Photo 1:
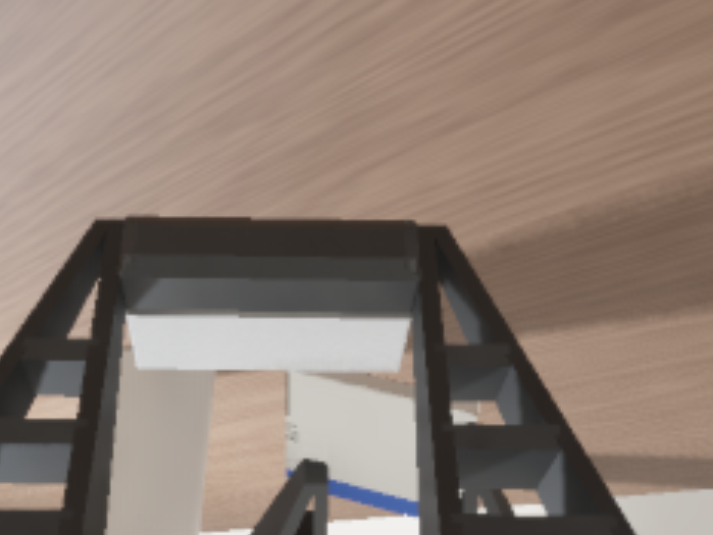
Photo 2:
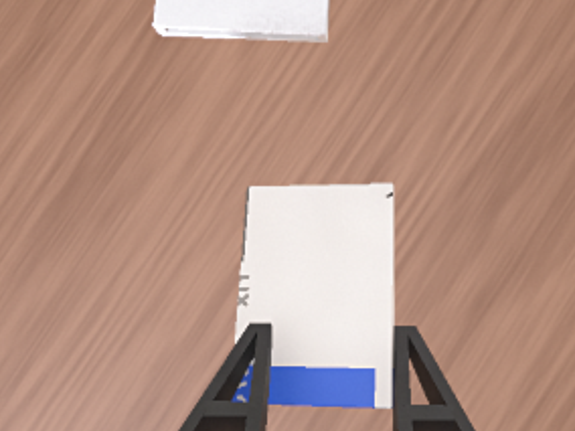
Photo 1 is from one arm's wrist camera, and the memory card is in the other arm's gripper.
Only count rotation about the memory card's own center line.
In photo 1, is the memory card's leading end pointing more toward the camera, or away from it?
Toward
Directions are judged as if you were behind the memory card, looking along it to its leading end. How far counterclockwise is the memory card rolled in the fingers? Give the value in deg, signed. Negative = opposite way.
14
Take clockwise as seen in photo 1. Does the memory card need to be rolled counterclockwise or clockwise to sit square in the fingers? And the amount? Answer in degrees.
Counterclockwise, 14°
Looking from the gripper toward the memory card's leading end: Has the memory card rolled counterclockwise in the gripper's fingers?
Yes
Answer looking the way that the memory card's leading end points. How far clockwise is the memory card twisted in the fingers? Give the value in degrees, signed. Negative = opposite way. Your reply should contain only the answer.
-14
